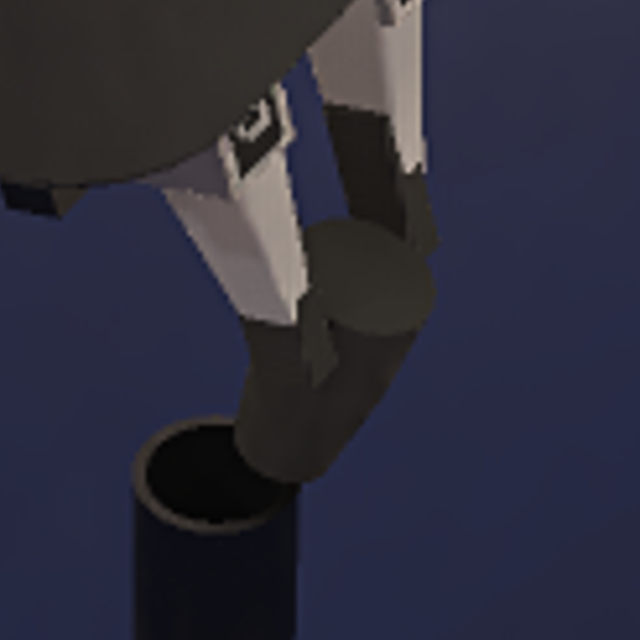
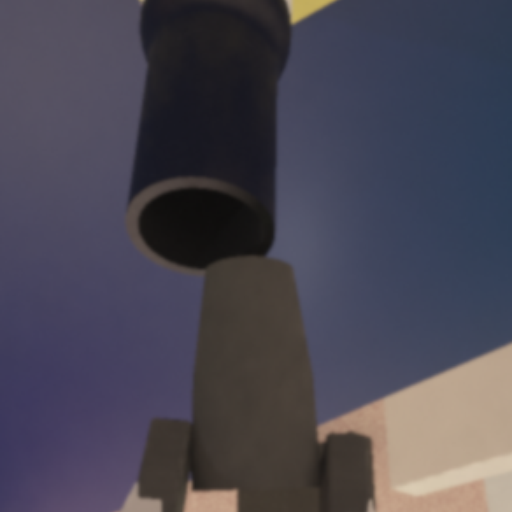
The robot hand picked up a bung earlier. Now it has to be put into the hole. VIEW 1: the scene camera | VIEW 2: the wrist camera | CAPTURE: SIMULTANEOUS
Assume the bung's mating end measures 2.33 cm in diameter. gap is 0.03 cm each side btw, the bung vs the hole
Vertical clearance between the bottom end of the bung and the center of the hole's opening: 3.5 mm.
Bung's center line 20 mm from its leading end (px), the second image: [252, 371]
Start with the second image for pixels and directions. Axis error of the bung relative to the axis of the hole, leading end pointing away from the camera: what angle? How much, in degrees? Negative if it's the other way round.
-17
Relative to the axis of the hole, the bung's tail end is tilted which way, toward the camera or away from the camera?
Away
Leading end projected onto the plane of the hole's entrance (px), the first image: [283, 457]
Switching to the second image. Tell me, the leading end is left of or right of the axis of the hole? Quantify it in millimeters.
9.7 mm right
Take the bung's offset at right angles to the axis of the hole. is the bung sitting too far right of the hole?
yes
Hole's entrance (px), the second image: [201, 232]
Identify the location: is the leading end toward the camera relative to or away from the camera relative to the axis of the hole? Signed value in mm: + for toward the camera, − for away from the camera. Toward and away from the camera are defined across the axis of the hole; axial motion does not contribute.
-6.8
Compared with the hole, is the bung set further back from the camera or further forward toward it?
Further back
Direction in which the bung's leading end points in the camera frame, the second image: [-0.04, -0.99, 0.15]
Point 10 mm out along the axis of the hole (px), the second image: [197, 275]
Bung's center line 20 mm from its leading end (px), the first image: [320, 365]
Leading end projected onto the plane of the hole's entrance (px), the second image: [249, 258]
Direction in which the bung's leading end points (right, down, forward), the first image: [-0.36, 0.63, 0.69]
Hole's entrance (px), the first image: [216, 473]
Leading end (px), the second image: [249, 272]
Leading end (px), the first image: [283, 442]
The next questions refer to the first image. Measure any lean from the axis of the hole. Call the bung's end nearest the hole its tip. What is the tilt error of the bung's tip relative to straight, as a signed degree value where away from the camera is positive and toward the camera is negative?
+6°
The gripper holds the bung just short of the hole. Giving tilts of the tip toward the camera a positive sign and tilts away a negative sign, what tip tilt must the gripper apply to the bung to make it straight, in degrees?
+6°
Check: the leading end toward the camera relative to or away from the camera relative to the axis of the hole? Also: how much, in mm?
4.3 mm away
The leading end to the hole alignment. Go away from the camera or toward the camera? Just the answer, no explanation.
Toward
